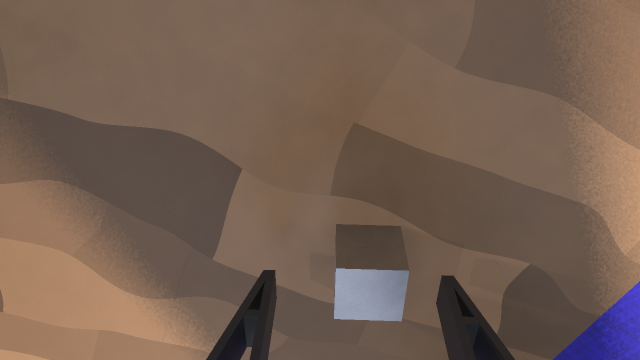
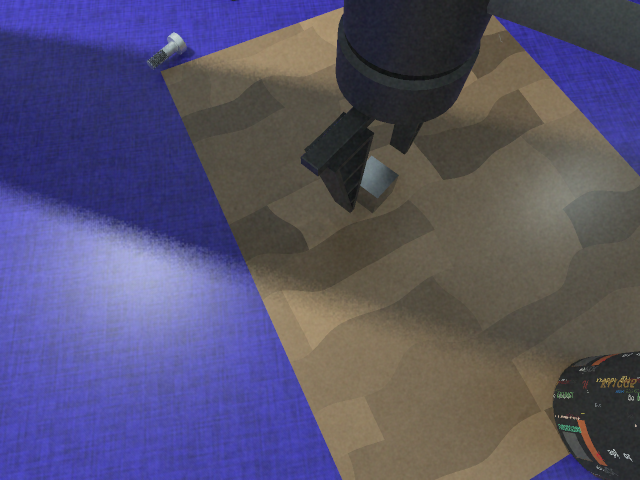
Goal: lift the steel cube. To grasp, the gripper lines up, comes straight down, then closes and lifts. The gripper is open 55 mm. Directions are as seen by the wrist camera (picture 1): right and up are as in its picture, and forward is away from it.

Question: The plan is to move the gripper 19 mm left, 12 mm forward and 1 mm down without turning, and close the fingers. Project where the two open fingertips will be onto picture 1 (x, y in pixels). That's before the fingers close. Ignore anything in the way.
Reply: [228, 279] and [379, 284]

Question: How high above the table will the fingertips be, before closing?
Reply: 6 mm

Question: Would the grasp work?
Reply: No.
